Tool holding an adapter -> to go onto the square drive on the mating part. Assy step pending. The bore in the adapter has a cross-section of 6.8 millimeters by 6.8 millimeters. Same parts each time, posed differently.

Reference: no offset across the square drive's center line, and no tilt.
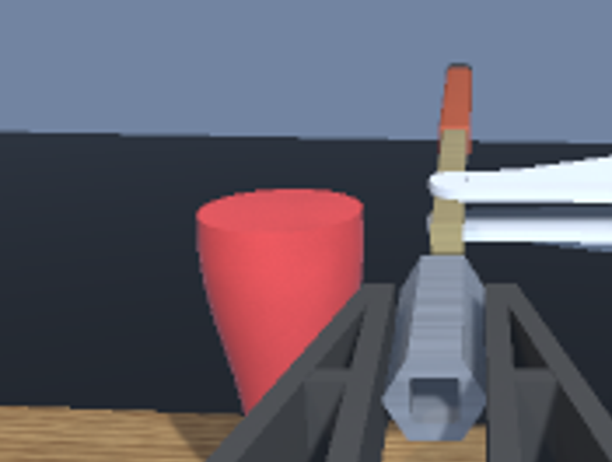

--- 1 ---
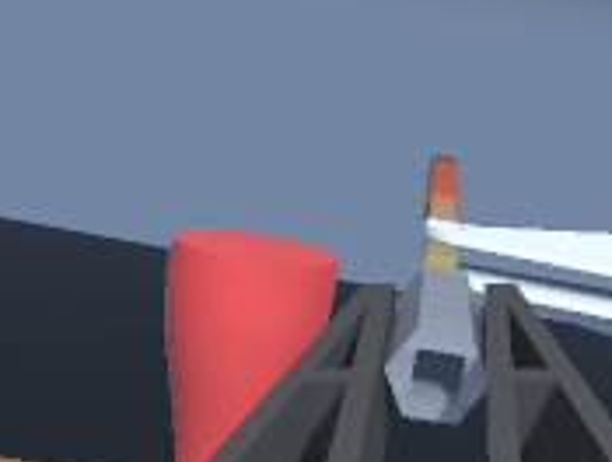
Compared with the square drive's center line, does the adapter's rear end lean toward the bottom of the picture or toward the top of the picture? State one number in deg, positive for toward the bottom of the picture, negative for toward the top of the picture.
0
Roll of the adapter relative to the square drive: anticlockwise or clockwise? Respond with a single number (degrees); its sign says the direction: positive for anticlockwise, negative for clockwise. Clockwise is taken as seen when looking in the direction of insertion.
0
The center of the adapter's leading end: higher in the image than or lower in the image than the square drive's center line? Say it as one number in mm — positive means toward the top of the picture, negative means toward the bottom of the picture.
-0.1
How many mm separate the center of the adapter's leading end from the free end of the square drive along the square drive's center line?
Hard to tell from nearly end-on: probably 12 to 32 mm. A look from the side would help.

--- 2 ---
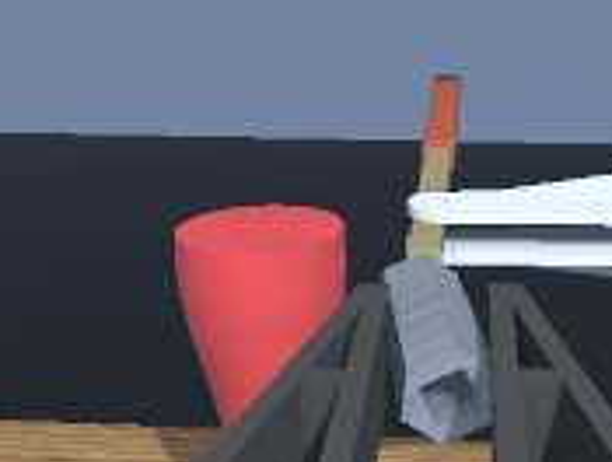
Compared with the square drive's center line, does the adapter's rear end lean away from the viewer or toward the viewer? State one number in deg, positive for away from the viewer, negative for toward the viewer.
-2
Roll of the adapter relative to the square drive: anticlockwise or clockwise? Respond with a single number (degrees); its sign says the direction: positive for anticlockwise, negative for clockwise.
22
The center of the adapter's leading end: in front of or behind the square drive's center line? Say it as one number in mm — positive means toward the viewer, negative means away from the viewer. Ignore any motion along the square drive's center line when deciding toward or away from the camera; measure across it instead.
2.5
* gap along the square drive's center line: 18.8 mm

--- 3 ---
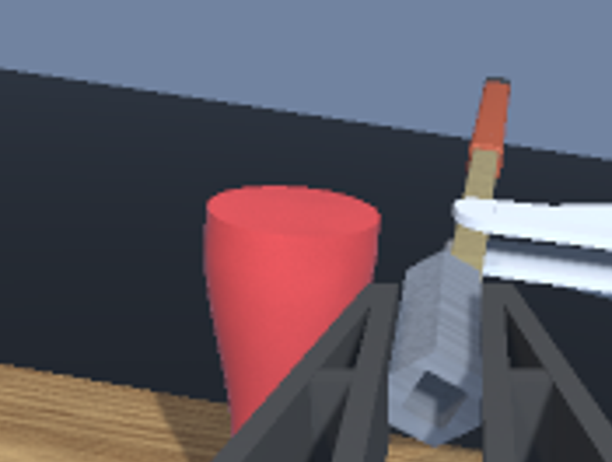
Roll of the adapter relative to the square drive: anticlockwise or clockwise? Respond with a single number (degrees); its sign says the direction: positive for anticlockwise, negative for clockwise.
-25
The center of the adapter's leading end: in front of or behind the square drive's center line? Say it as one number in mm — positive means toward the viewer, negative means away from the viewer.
1.0
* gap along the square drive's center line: 11.5 mm

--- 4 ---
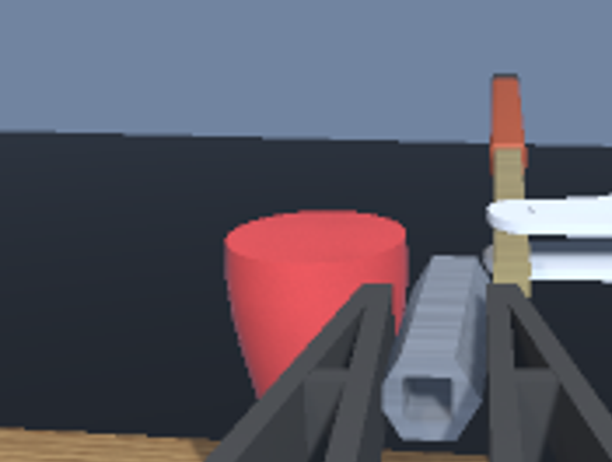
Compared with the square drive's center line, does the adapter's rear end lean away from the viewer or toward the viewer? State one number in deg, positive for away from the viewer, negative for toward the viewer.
0
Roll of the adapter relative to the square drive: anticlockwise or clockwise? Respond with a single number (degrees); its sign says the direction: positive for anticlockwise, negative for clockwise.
0
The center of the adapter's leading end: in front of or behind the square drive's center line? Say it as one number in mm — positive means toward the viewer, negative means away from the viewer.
-2.0
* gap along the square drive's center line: 0.5 mm

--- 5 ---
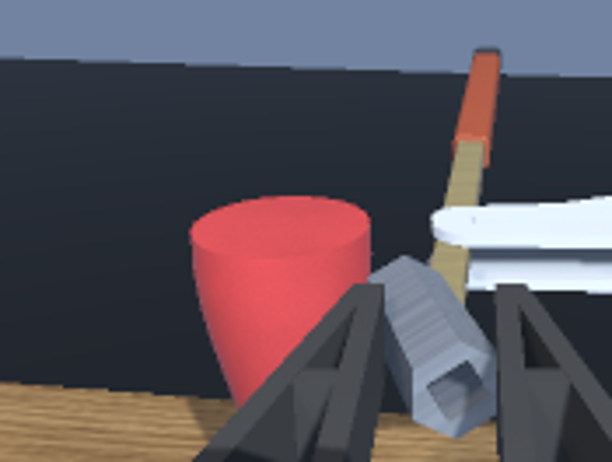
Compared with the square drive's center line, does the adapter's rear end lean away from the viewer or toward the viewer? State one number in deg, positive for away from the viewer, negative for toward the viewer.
-11
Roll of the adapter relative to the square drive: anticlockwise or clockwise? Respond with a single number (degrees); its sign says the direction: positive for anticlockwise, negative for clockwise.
27
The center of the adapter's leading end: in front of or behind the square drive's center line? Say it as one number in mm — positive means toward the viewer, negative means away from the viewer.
0.1
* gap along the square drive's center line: 2.5 mm

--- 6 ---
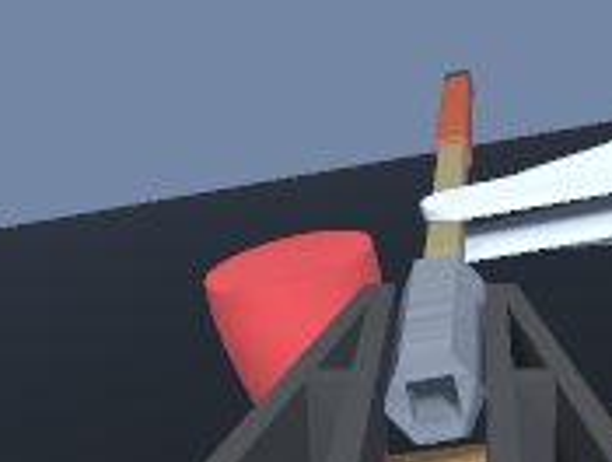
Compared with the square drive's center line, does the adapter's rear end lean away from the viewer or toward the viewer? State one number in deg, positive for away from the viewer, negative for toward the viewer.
0
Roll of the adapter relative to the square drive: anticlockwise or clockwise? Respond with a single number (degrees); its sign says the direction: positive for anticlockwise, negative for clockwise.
0
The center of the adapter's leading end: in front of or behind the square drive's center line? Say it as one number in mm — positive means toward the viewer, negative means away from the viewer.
0.1
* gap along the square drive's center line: 11.4 mm

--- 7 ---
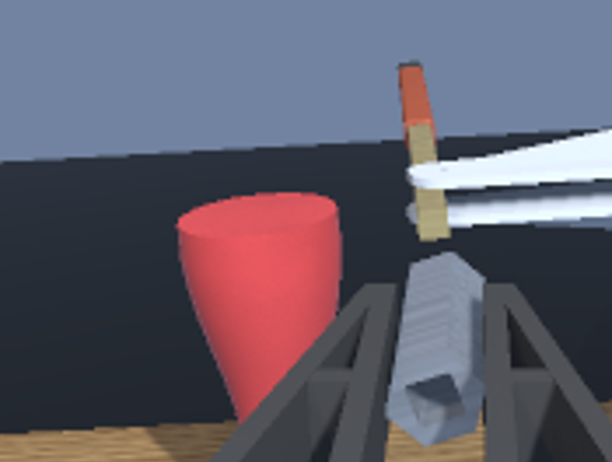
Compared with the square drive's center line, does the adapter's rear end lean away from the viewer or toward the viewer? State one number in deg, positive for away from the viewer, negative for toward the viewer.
-1
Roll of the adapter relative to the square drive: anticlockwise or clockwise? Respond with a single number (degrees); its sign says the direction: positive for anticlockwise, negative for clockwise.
16
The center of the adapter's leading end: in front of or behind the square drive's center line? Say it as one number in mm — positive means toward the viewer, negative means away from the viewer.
1.7
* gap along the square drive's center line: 37.7 mm
